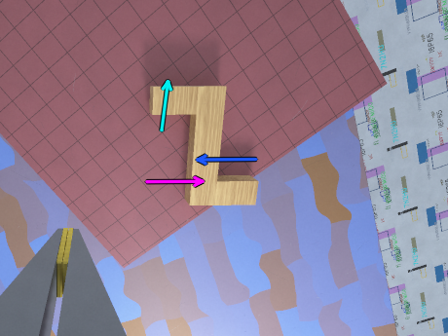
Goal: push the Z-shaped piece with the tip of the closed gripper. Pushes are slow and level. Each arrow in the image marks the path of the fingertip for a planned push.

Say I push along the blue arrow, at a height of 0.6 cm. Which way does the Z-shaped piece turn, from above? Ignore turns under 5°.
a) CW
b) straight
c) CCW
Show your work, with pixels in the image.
The push goes from (255, 159) to (197, 159).
In the image, it goes mostly left.
The center of mass is at (203, 146).
The push's line passes below the center of mass.
Pushing left, below the center of mass, turns it clockwise.
Answer: a
